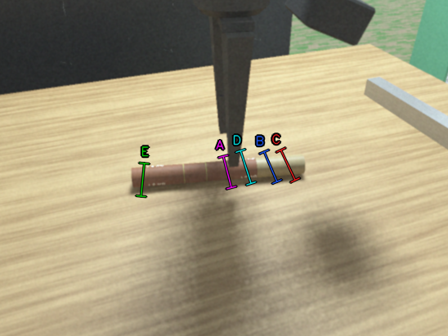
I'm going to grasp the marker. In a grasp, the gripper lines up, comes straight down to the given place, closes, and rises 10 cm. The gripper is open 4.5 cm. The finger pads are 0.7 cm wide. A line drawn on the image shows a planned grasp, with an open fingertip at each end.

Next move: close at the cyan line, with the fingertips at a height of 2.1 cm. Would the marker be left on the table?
Yes
